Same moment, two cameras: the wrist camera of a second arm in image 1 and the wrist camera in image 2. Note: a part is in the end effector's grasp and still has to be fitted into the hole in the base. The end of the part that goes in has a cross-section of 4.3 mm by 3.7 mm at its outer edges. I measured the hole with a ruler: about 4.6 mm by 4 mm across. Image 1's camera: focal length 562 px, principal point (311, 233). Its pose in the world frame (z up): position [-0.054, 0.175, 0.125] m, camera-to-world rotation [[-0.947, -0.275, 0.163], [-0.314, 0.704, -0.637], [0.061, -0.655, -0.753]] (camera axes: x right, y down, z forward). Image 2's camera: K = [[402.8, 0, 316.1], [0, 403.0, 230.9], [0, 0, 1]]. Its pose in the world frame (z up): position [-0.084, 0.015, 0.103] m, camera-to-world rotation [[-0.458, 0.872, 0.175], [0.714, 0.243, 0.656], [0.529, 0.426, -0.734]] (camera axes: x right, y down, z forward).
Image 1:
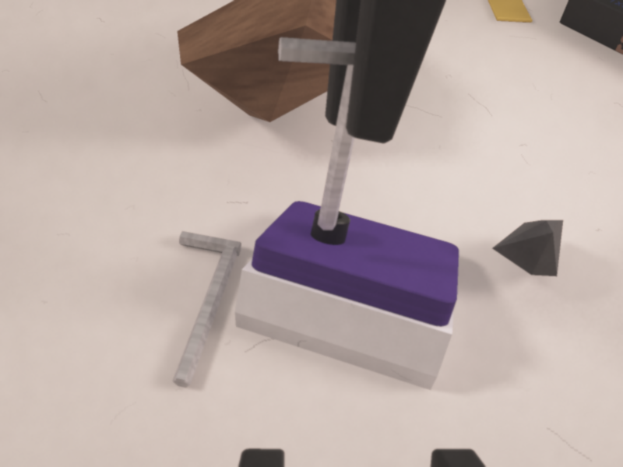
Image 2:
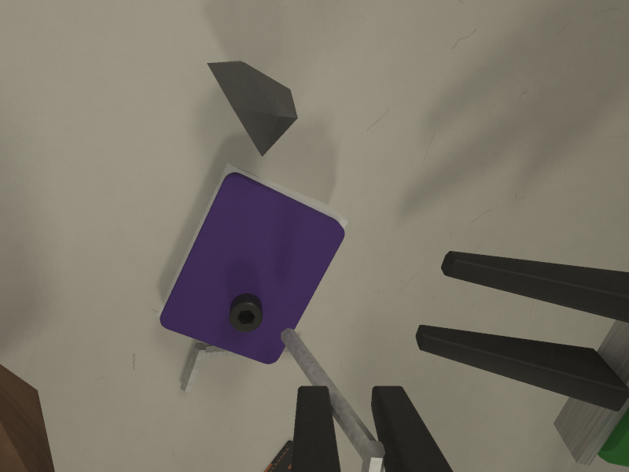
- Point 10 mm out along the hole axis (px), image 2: (245, 337)
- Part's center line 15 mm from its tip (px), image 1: (337, 173)
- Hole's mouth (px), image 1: (333, 215)
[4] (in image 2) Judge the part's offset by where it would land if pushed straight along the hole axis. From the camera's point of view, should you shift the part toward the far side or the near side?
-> The near side
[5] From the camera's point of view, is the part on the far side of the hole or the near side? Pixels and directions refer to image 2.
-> The far side
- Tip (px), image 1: (326, 225)
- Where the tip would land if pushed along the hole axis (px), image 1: (325, 231)
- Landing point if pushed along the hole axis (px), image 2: (286, 330)
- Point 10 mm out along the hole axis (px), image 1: (341, 177)
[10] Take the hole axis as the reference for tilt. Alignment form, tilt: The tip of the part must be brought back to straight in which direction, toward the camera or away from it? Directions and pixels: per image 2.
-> The tip must be brought back 8° away from the camera.
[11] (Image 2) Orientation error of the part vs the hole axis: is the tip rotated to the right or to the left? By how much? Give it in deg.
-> 19 degrees left
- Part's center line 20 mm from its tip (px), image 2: (320, 381)
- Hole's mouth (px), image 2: (246, 318)
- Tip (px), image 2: (286, 333)
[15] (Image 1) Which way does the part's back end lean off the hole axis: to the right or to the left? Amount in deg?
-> 1 degree left
